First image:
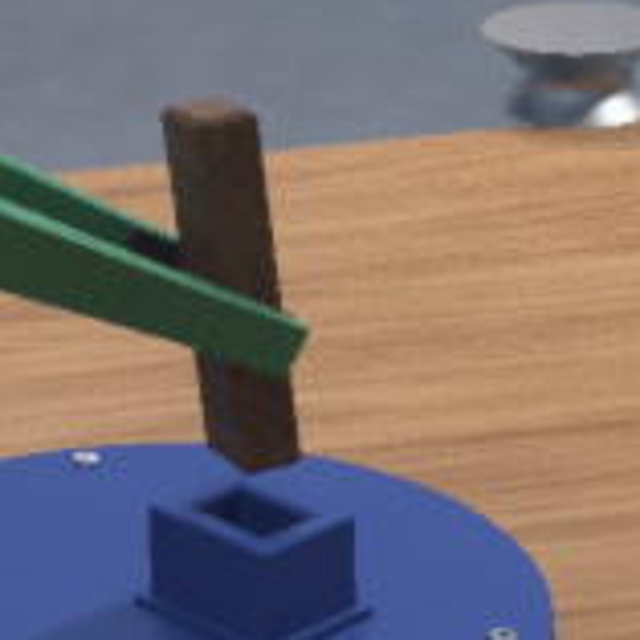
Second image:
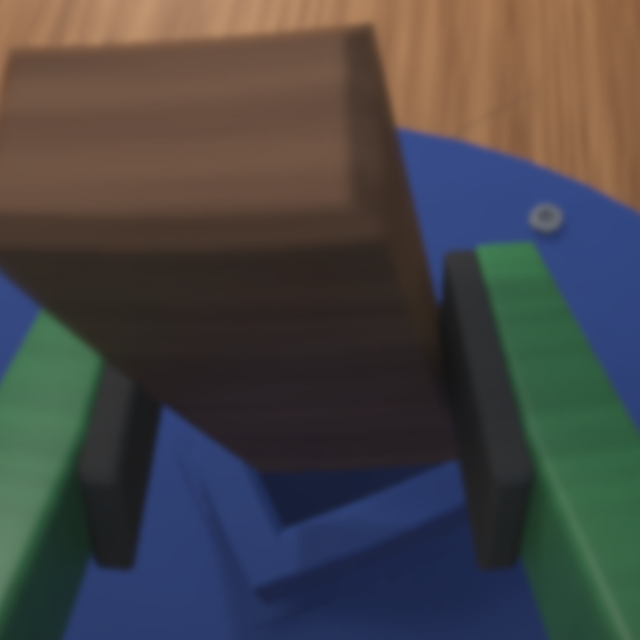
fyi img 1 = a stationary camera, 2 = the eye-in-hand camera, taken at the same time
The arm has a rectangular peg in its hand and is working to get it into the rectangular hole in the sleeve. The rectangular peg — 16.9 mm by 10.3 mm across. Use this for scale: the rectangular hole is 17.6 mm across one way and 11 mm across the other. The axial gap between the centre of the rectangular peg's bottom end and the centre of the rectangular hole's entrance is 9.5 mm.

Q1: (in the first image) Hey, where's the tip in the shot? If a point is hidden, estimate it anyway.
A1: (254, 458)
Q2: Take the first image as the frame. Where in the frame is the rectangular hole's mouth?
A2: (250, 509)
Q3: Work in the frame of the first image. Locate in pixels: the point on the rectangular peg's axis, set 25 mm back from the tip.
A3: (235, 313)
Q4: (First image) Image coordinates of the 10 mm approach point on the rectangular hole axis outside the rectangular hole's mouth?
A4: (249, 454)
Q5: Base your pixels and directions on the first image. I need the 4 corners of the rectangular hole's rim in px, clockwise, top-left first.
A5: (190, 503), (237, 484), (311, 514), (264, 535)
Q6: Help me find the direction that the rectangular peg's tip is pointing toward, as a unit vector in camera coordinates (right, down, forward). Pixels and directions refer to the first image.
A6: [0.15, 0.95, 0.27]
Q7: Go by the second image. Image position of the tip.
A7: (358, 418)
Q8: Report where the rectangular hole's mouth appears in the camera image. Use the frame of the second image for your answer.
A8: (347, 447)
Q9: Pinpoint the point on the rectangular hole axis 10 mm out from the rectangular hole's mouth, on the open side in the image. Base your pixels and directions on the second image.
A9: (346, 422)
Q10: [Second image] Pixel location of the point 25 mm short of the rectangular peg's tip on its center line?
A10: (309, 349)
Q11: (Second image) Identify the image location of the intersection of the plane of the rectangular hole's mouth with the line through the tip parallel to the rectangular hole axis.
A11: (358, 442)
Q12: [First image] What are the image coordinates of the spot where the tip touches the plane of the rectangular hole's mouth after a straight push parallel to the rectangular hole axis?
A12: (255, 511)
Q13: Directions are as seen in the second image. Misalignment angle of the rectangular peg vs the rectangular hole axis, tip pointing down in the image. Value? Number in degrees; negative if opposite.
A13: -3.5
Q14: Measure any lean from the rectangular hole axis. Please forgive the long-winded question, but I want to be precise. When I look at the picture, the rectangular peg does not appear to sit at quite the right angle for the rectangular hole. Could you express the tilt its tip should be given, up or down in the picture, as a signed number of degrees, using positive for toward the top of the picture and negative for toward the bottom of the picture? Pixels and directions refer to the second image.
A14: -3.5°
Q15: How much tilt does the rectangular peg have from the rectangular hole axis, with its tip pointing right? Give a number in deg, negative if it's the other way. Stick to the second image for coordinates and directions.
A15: 7.6
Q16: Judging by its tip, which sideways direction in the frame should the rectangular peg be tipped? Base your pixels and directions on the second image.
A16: Left
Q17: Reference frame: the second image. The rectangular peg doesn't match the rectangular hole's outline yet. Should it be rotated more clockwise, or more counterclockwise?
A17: It should be rotated more counterclockwise.
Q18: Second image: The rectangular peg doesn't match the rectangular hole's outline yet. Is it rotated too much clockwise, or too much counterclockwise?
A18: It's rotated too much clockwise.
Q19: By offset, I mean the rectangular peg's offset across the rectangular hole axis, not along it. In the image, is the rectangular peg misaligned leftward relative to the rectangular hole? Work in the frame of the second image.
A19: No
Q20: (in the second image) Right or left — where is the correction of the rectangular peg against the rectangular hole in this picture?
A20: Left
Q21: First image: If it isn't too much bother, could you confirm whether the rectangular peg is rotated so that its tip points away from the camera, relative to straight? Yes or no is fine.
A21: No
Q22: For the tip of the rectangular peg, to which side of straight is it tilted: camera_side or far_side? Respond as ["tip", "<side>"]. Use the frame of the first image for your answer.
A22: ["tip", "camera_side"]
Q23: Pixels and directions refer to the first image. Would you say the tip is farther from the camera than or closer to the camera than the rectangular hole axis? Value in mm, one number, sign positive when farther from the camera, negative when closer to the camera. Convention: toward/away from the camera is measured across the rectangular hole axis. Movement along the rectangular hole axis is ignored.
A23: -0.8
